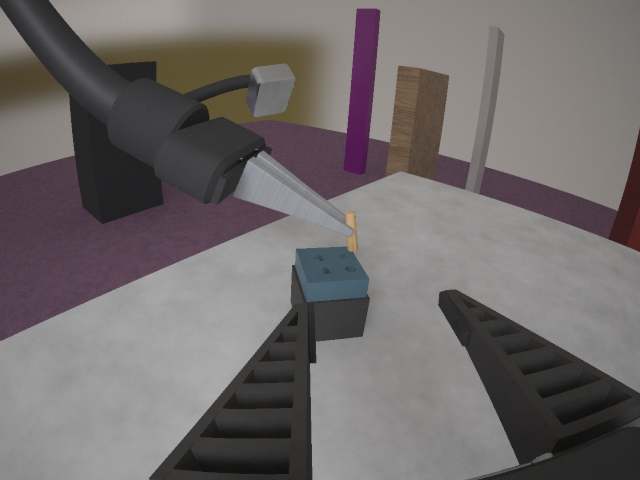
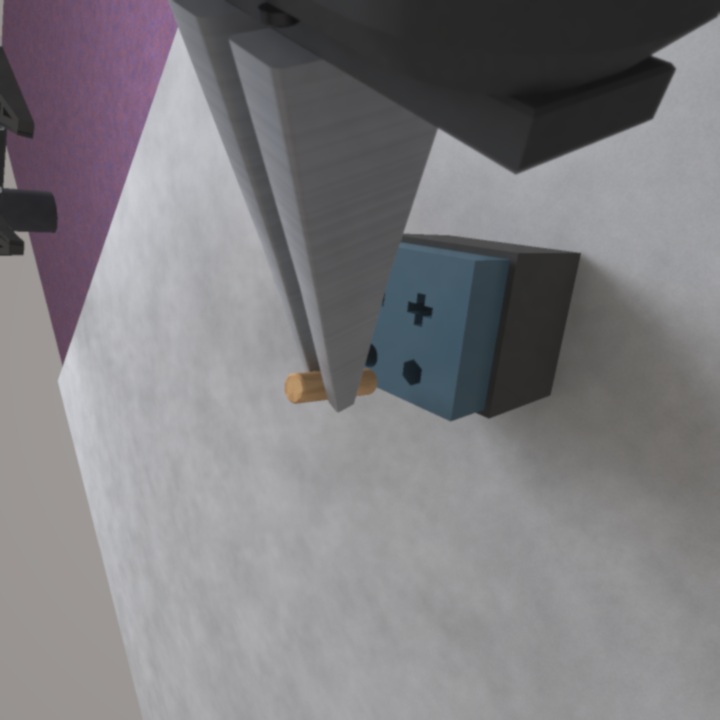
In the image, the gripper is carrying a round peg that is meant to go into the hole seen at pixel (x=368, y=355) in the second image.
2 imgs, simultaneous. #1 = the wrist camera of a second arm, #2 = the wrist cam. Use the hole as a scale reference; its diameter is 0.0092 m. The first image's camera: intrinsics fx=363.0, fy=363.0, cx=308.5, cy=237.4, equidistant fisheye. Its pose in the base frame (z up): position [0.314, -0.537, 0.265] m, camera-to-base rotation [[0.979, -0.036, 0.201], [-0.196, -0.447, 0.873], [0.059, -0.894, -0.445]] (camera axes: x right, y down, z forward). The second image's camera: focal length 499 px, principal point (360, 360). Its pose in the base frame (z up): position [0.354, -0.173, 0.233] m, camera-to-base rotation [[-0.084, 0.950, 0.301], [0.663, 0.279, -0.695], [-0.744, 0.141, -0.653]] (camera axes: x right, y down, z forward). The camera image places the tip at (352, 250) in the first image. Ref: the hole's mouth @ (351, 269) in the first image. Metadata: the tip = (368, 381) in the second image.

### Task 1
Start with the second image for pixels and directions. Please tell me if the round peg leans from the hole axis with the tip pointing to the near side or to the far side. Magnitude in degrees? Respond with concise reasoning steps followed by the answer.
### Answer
Tip at (368, 381)
30 mm back along its center line: (302, 387)
If it were straight, that would be at (293, 398)
The difference has a component of 9.6 px to the near side
At about 1.9 px/mm, that's 9.6 / 1.9 = 5.1 mm
Its tail end leans asin(5.1 / 30) = 10° that way, so its tip points to the far side
=> far side, 10°

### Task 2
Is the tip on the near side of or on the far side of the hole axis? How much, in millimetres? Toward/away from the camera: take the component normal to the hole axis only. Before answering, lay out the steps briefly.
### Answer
The second image: tip at (368, 381), hole at (368, 355)
The first image: tip at (352, 250), hole at (351, 269)
Let g be the gap along the axis, d the offset away from the second image's camera, and s the offset downward in the second image
s ≈ 8.9 mm
In the second image it looks 1.8 mm out along the axis: 0.74 g + 0.67 d - 0.02 s = 1.8
In the first image it looks 16.1 mm out along the axis: 0.86 g - 0.36 d + 0.37 s = 16.1
Solving: g = 11.0 mm, d = -9.2 mm
=> near side, 9.2 mm

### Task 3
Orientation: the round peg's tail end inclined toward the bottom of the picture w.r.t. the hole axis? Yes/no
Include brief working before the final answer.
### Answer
Tip at (368, 381)
30 mm back along its center line: (302, 387)
If it were straight, that would be at (293, 398)
The difference has a component of 9.4 px toward the top of the picture
At about 3.45 px/mm, that's 9.4 / 3.45 = 2.7 mm
Its tail end leans asin(2.7 / 30) = 5° that way, so its tip points toward the bottom of the picture
=> no
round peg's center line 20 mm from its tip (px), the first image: (351, 227)
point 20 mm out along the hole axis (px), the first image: (353, 247)
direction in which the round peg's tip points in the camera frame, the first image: [0.12, 0.92, 0.37]
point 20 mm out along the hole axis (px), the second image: (325, 363)
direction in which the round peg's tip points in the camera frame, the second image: [0.64, -0.03, 0.77]
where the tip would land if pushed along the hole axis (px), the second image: (391, 376)
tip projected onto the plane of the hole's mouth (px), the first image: (351, 261)

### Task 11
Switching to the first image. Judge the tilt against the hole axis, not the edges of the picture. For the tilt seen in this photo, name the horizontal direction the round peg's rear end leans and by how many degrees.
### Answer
Left, 11°
